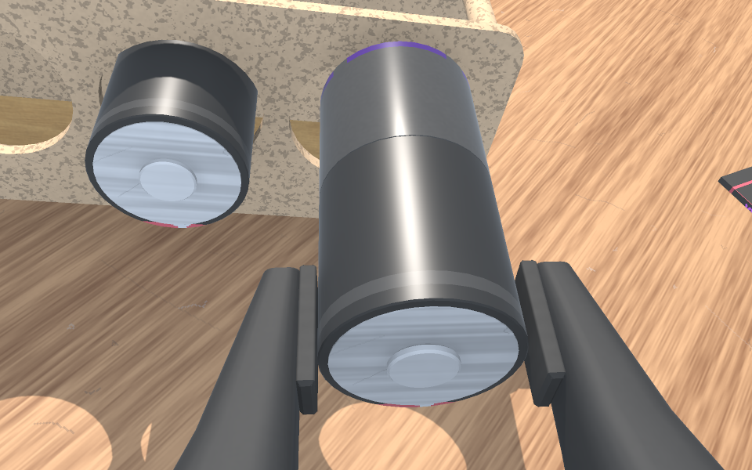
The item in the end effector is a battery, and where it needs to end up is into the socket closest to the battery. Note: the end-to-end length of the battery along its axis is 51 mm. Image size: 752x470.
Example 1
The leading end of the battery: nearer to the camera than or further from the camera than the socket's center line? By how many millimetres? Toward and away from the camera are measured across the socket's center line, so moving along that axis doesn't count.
9.0 mm nearer

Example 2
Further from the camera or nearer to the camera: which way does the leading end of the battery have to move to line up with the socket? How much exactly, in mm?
9.0 mm further

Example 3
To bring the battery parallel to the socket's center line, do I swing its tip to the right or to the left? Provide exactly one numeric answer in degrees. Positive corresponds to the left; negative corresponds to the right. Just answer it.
1

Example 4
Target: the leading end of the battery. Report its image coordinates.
[395, 105]

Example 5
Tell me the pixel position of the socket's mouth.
[365, 124]

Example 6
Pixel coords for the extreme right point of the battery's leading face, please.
[470, 98]

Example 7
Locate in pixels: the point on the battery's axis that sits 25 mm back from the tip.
[407, 212]

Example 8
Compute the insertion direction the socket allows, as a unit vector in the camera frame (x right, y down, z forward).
[-0.06, -0.76, 0.65]

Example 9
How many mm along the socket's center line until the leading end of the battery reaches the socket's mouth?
6.5 mm

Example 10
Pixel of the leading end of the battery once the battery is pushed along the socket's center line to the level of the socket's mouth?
[392, 82]

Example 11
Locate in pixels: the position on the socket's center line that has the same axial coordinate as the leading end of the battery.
[367, 147]

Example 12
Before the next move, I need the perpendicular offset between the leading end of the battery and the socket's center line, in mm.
10.6
